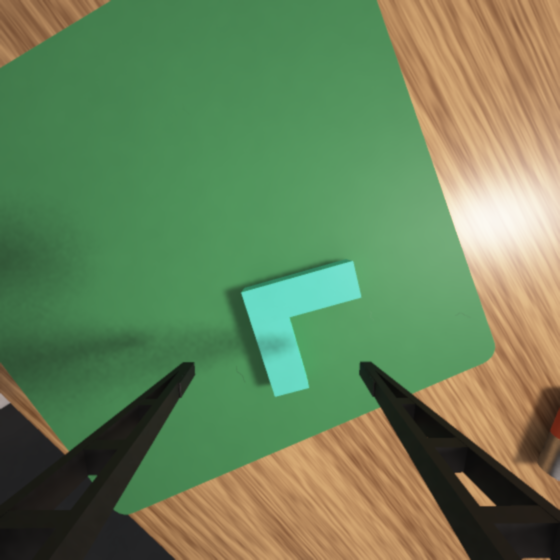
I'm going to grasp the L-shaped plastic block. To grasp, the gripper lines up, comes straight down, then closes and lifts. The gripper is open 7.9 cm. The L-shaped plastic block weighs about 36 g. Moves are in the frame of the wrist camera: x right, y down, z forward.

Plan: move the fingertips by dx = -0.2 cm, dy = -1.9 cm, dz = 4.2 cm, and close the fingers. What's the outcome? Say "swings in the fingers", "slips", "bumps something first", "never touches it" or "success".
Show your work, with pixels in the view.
Open fingertips: (215, 314) and (334, 314)
Their height above the table: 0.6 cm
Way in: clear.
The fingers overlap it by 0.7 cm from their tips.
Width at the pads: 3.2 cm
Once gripped, the pads press on it about 15° from head-on.
Weight: about 36 g
Center of mass: (292, 318), 1.2 cm horizontally from the middle of where it's gripped
The pads can hold that.
Answer: success
